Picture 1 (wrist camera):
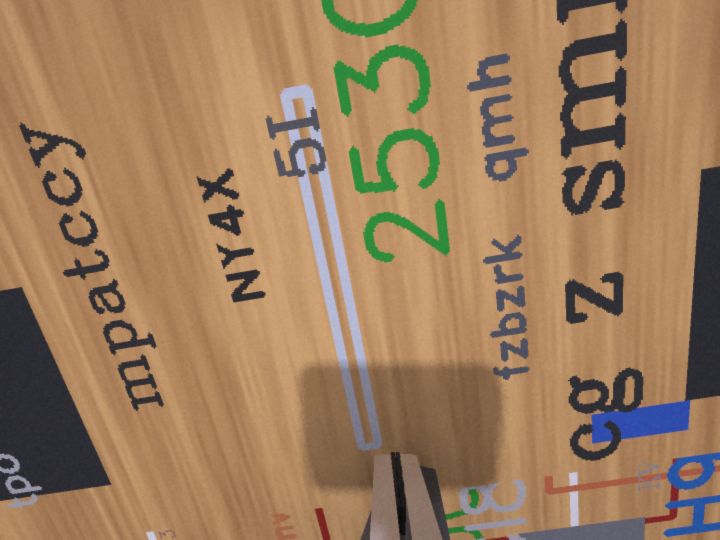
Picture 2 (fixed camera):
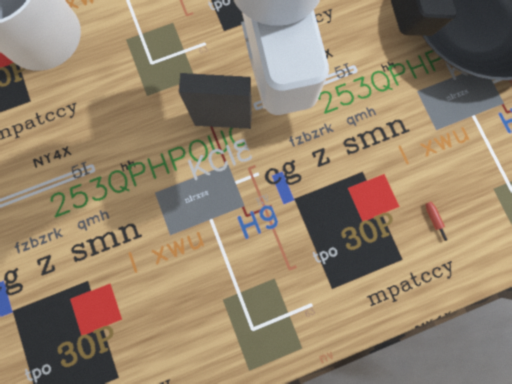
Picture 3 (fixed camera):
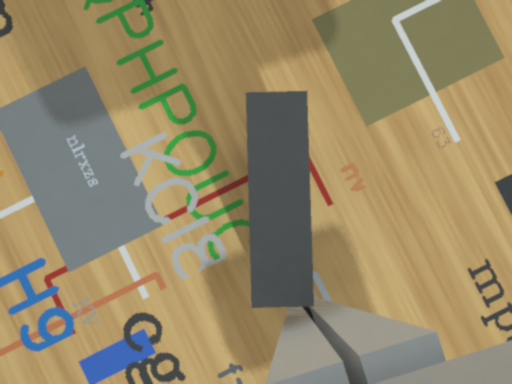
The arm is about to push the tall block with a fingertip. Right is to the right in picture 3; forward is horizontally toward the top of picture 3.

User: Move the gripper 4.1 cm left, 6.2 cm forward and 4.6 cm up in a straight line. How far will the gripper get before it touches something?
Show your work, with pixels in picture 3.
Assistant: Path of the gripper's tip: (306, 313) to (196, 154)
Height above the table: 2.2 cm to 6.7 cm
After 0.6 cm, a finger hits the tall block at (313, 304).
Answer: About 0.6 cm
